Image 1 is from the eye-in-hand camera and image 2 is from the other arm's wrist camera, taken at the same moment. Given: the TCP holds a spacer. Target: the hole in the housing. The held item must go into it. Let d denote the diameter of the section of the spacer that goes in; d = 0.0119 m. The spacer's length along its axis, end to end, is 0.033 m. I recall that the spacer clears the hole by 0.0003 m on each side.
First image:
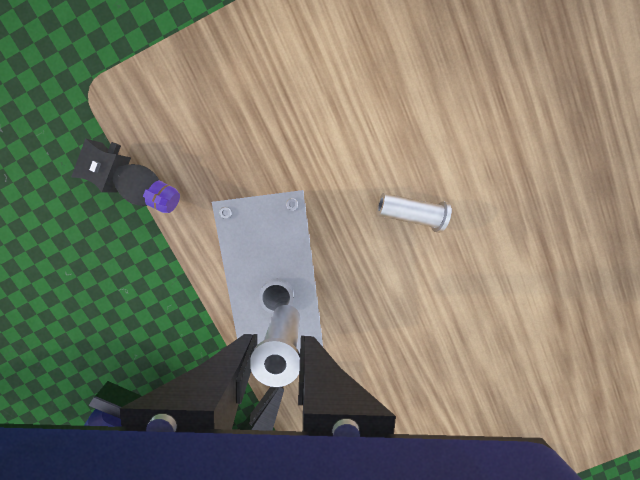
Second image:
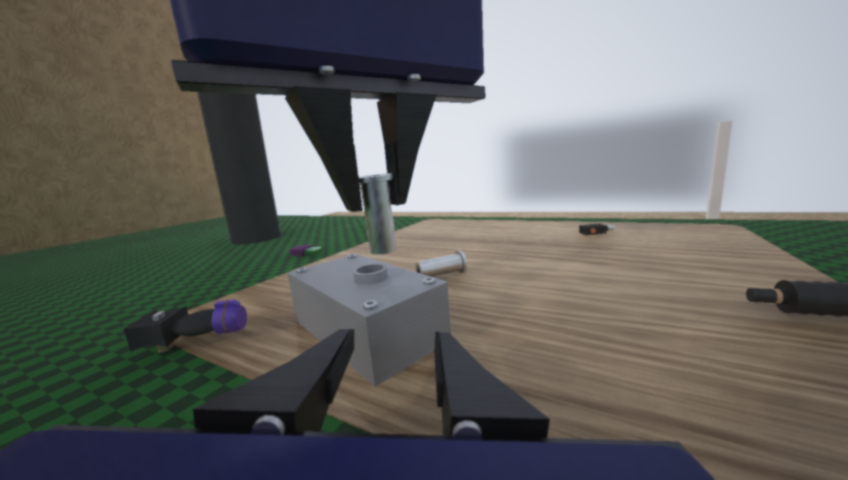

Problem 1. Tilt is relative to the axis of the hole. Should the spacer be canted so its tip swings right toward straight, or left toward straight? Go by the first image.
Left

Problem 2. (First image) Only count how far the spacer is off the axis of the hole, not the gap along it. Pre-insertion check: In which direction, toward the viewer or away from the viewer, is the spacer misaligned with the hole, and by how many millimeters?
Away from the viewer, 4.4 mm

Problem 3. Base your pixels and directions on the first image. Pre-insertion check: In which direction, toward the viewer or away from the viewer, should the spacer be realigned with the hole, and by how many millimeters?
Toward the viewer, 4.4 mm

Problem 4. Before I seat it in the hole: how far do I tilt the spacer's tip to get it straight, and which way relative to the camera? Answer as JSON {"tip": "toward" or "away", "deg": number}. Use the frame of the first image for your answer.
{"tip": "away", "deg": 2}

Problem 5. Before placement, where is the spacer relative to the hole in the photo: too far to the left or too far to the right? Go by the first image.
It's too far to the right.
